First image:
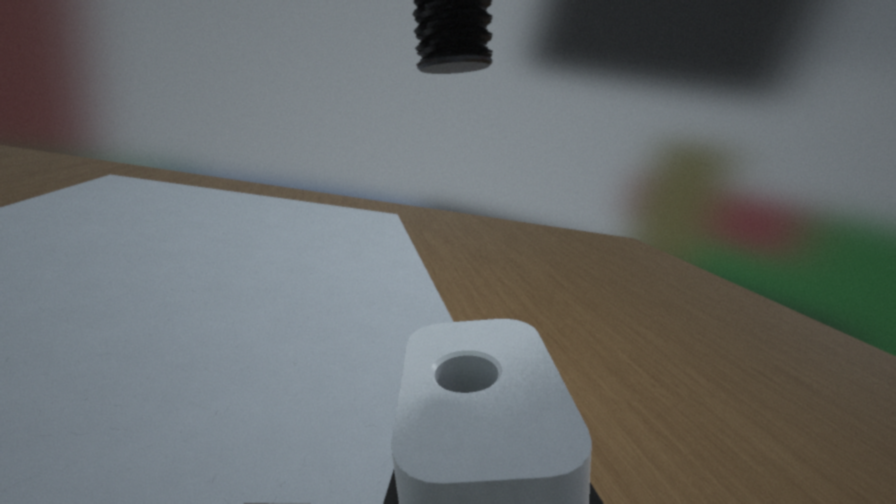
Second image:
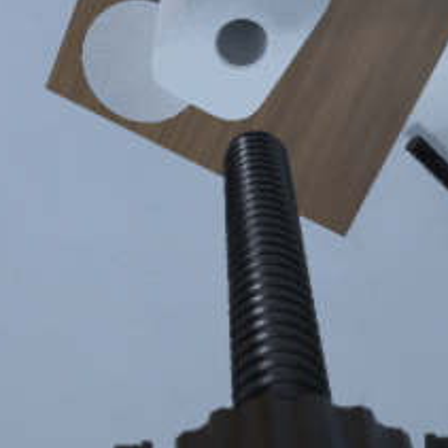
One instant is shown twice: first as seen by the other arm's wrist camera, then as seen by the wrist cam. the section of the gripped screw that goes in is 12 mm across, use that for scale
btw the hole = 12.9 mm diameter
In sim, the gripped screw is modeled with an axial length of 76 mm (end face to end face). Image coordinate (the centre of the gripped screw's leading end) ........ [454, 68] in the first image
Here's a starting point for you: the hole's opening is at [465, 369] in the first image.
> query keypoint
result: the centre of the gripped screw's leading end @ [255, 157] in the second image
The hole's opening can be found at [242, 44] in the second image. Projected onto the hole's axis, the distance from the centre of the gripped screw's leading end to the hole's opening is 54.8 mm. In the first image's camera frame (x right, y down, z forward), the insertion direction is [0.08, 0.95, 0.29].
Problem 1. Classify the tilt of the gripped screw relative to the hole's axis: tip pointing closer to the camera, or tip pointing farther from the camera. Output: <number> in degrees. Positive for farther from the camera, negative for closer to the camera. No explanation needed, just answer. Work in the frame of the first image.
2

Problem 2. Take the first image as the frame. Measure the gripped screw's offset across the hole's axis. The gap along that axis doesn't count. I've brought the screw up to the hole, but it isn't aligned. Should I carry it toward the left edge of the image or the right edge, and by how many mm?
The left edge, 1.5 mm

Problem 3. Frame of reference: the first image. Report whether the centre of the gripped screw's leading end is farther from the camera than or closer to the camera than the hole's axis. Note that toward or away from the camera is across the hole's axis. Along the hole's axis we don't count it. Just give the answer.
Closer

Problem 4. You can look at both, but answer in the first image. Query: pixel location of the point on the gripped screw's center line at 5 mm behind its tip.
[453, 31]

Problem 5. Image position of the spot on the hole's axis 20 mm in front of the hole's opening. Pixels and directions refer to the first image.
[459, 276]

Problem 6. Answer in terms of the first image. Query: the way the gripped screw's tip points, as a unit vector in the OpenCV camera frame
[0.06, 0.95, 0.32]

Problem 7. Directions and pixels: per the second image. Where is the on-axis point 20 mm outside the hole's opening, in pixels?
[246, 81]

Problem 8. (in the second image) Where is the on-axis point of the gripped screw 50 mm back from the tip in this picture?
[278, 368]

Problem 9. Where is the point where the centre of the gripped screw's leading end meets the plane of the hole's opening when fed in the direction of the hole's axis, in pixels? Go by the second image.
[241, 35]

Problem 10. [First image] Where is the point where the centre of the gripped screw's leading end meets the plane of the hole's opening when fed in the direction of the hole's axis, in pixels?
[473, 375]
